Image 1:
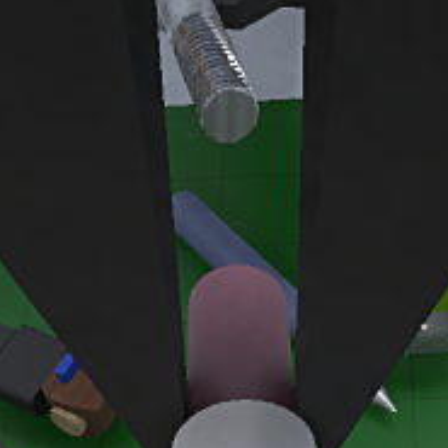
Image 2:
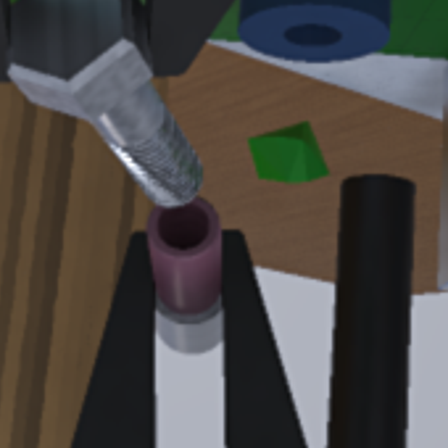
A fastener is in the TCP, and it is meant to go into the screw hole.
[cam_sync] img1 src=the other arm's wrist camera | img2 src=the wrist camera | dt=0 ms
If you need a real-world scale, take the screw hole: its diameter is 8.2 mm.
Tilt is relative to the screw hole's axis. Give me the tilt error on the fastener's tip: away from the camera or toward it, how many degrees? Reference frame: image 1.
Away from the camera, 6°
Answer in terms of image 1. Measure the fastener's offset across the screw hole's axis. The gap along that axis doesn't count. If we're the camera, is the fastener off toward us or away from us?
toward us
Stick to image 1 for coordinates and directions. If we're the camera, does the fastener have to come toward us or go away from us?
away from us
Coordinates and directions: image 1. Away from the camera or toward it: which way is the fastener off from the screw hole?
toward
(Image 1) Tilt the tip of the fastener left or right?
Left
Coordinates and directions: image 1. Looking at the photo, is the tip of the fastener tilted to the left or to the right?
To the right.
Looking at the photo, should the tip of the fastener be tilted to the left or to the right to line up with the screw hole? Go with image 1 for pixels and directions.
To the left.
